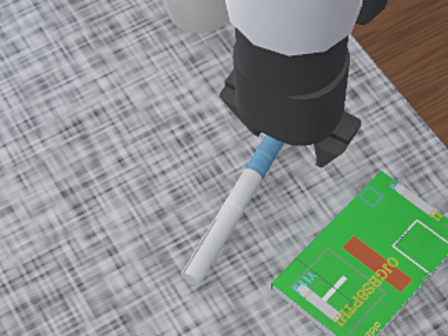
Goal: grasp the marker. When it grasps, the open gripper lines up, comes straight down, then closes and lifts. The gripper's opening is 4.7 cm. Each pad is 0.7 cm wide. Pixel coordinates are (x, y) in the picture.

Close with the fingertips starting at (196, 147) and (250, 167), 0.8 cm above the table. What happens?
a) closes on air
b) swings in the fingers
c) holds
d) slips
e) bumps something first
e
